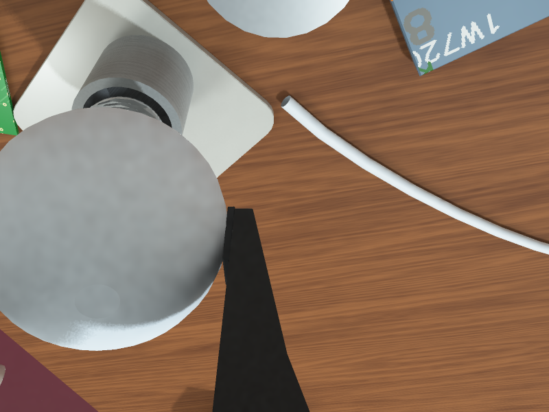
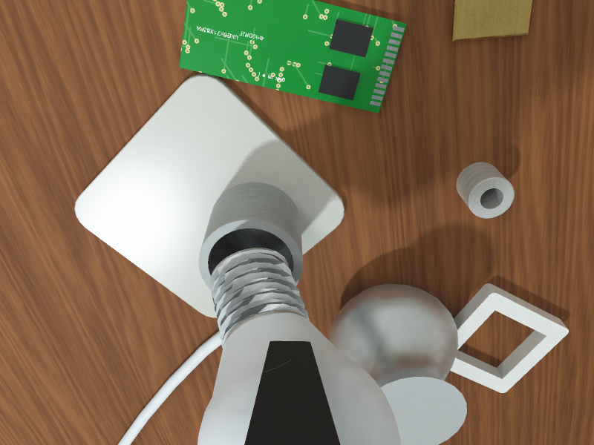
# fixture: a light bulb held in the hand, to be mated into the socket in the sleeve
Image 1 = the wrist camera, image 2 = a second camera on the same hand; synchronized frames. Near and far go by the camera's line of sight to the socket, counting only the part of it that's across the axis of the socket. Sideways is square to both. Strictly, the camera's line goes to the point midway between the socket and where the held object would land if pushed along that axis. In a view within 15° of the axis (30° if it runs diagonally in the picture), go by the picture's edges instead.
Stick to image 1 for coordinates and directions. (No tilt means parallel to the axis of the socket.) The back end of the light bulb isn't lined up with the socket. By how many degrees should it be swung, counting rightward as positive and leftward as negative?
-4°
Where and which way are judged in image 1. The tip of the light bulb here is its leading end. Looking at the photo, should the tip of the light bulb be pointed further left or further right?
It should be pointed further right.
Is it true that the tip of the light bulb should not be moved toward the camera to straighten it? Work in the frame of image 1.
No
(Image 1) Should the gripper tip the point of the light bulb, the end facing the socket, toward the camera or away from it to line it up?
Toward the camera
